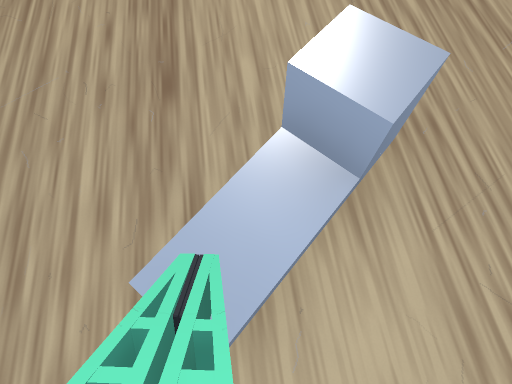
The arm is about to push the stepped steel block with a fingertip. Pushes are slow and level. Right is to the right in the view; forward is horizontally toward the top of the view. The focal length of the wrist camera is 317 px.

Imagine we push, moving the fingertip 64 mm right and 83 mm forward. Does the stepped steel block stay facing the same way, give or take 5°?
Yes.
